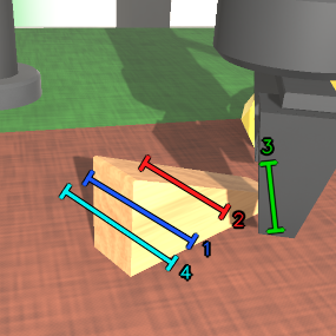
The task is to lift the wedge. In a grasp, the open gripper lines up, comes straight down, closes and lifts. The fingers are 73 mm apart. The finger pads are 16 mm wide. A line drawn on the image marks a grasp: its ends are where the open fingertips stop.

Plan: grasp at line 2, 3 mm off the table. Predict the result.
A finger hits the wedge on the way in.
